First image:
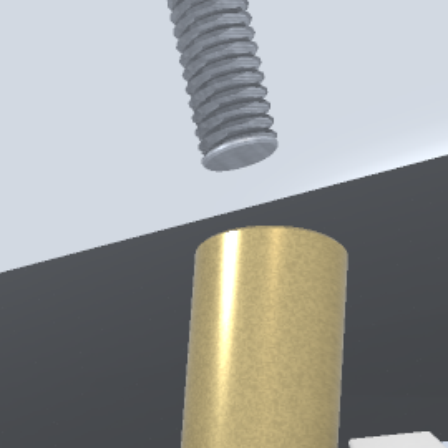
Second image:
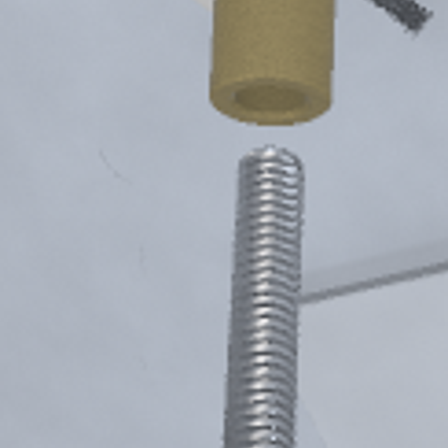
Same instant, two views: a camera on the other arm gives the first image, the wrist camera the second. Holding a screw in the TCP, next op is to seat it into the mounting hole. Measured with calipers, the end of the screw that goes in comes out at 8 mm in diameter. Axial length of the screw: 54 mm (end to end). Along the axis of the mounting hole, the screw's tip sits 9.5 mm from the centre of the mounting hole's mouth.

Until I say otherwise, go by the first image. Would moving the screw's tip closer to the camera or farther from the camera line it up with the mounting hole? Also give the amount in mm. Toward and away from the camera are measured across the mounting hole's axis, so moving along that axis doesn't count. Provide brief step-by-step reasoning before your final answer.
The first image: tip at (240,157), mounting hole at (270,253)
The second image: tip at (271,166), mounting hole at (270,103)
Let g be the gap along the axis, d the offset away from the first image's camera, and s the offset to the right in the first image
s ≈ -3.6 mm
In the first image it looks 9.4 mm out along the axis: 0.93 g - 0.36 d - 0.01 s = 9.4
In the second image it looks 0.4 mm across the axis (right is positive): 0.9 d - 0.44 s = 0.4
Solving: g = 9.6 mm, d = -1.3 mm
Answer: Farther, 1.3 mm
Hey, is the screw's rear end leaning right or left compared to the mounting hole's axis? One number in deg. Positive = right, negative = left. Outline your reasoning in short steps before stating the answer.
Tip at (240,157)
10 mm back along its center line: (220,62)
If it were straight, that would be at (247,65)
The difference has a component of 26.7 px left
At about 9.95 px/mm, that's 26.7 / 9.95 = 2.7 mm
Its rear end leans asin(2.7 / 10) = 16° that way, so its tip points right
Answer: -16
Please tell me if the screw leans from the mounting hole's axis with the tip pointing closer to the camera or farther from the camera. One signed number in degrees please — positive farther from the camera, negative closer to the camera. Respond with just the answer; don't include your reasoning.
8
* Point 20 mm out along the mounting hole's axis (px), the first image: (282,68)
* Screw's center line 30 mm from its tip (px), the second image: (261,386)
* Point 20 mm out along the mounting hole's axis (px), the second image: (263,262)
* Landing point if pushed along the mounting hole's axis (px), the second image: (274,90)
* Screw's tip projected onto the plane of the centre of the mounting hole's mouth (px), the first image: (234,247)
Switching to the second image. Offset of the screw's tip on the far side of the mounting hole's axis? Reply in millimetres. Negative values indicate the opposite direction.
-3.8
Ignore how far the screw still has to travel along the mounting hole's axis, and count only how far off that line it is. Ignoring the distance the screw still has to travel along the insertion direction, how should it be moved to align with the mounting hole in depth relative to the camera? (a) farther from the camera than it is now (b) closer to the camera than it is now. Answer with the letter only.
a
